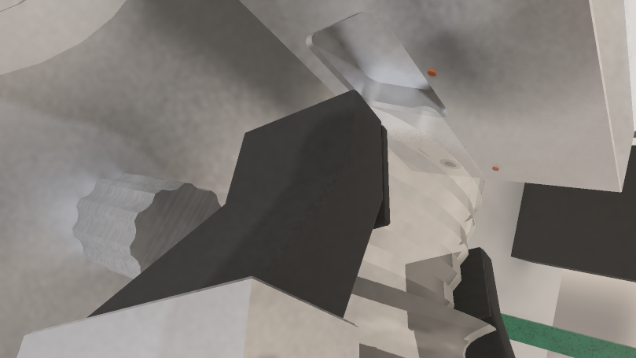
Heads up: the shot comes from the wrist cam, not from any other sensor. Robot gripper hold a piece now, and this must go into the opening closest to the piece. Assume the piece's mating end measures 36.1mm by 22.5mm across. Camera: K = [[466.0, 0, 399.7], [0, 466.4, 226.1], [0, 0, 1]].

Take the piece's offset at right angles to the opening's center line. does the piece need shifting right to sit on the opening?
no
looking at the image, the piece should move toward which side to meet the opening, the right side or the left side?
the left side
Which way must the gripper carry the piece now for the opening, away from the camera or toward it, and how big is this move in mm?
Toward the camera, 4.3 mm.
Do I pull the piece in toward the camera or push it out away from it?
Pull it in toward the camera, 4.3 mm.
